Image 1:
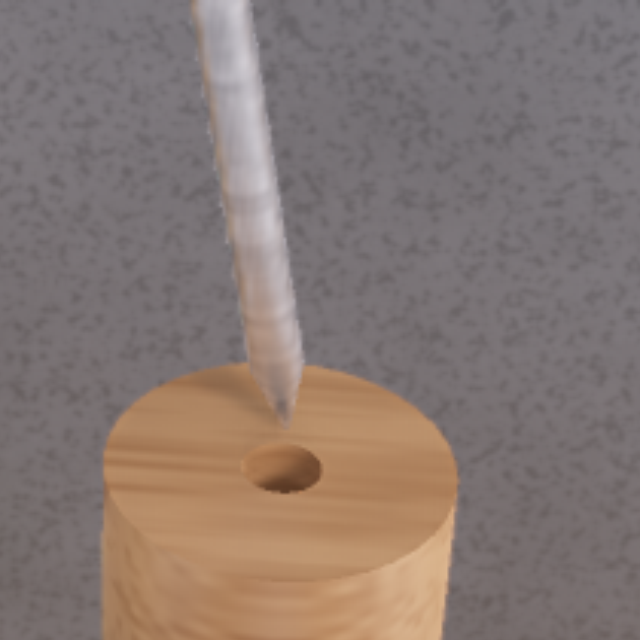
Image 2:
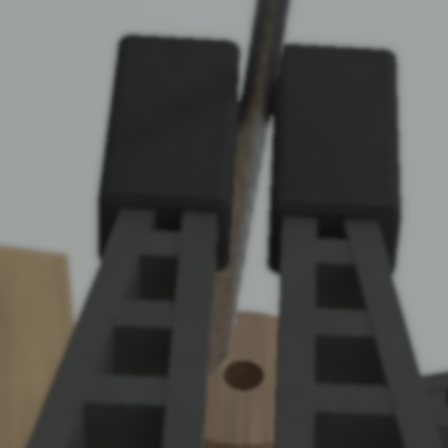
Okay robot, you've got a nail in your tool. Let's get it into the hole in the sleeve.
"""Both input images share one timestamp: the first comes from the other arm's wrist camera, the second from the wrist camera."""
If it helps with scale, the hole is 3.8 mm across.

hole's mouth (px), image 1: [281, 467]
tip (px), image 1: [286, 427]
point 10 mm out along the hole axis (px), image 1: [292, 288]
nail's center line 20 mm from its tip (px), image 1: [229, 67]
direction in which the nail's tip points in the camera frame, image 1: [0.05, 0.64, 0.76]
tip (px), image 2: [211, 371]
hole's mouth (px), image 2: [243, 375]
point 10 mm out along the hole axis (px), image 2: [247, 297]
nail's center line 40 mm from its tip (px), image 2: [259, 83]
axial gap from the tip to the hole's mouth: 0.2 mm
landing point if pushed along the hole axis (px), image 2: [211, 373]
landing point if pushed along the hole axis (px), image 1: [286, 430]
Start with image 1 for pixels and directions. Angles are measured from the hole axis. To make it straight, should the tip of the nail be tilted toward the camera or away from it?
The tip should be tilted 4.3° toward the camera.
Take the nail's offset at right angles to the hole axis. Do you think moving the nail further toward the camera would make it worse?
No
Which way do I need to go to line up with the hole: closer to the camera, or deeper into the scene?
Closer to the camera.
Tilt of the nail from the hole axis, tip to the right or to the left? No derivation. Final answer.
right
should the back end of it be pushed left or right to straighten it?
right
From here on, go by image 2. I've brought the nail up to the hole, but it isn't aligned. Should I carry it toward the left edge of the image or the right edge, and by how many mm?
The right edge, 2.9 mm
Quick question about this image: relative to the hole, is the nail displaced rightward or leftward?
It's displaced leftward.
